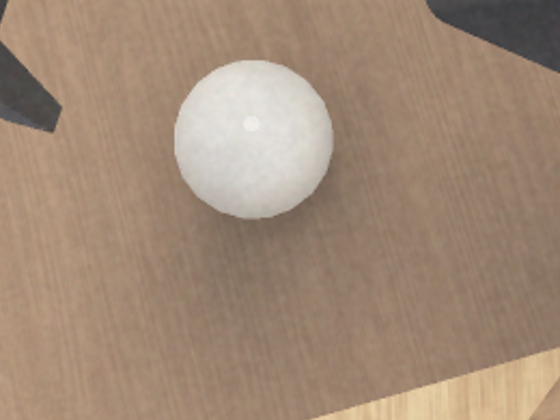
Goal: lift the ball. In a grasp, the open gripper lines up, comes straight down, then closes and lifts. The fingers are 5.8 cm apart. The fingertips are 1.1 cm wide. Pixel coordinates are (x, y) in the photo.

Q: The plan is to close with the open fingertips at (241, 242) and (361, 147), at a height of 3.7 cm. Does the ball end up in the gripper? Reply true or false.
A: false
